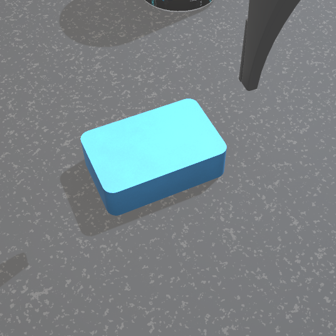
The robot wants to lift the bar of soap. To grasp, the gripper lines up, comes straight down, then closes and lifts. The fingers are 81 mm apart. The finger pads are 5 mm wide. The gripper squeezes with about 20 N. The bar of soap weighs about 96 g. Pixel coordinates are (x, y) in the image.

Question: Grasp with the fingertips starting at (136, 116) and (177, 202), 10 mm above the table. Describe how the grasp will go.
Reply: It's held firmly, and lifts cleanly.
